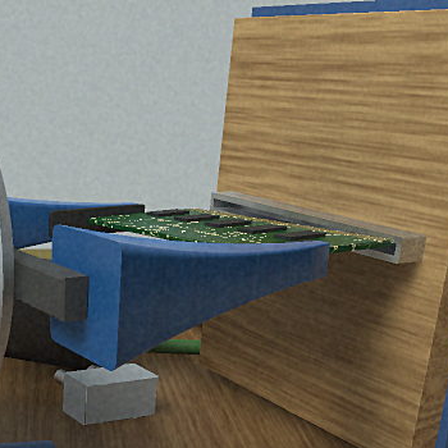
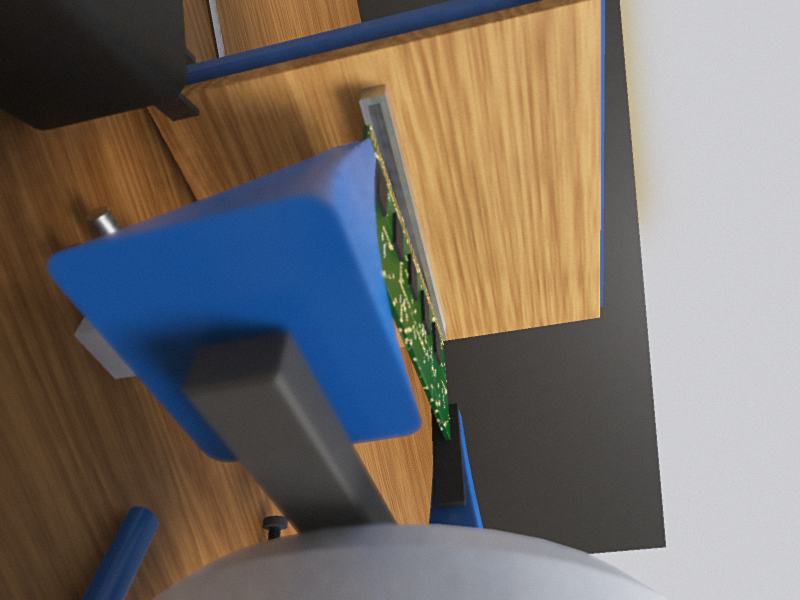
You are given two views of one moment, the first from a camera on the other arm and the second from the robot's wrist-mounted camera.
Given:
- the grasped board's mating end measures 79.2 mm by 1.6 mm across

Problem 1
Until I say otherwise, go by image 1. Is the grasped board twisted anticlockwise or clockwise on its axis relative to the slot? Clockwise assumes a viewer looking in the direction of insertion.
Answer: Anticlockwise

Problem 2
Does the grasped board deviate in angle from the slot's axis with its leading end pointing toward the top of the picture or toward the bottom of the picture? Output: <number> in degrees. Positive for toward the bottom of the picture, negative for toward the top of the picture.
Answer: -1

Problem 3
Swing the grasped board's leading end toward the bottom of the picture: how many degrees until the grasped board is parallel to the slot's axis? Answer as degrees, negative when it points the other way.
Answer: 1

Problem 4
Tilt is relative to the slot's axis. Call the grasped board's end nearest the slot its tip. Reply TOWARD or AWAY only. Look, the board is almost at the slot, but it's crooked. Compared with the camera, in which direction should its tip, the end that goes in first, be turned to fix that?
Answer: TOWARD

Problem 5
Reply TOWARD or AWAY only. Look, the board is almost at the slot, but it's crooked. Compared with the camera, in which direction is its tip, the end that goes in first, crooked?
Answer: AWAY
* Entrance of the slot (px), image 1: (292, 223)
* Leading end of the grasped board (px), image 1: (281, 224)
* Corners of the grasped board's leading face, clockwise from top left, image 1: (197, 208), (388, 238), (387, 245), (197, 213)
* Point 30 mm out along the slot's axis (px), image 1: (198, 231)
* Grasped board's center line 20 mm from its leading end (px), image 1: (222, 230)
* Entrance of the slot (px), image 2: (409, 239)
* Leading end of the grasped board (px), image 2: (409, 247)
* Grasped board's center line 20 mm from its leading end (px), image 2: (411, 300)
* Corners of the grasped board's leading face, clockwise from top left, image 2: (365, 131), (372, 129), (441, 331), (436, 332)
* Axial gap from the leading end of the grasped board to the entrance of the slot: 3.8 mm
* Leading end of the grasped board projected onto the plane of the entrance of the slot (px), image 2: (409, 239)
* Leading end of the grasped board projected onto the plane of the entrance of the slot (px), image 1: (293, 223)

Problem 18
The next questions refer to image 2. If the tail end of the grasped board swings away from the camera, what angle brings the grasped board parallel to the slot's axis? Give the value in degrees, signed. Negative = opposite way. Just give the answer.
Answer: -5

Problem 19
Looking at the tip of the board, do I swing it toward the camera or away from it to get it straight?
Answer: Away
